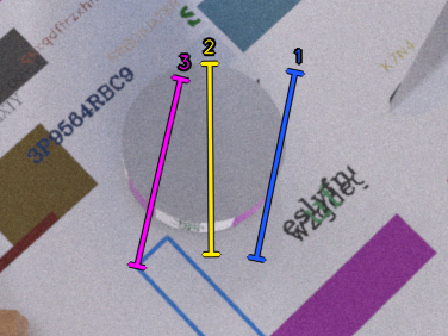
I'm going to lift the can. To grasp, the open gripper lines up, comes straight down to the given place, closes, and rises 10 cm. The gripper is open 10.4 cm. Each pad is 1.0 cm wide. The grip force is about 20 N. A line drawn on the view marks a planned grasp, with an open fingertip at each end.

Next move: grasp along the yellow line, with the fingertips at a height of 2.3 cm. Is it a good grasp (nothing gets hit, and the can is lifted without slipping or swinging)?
Yes
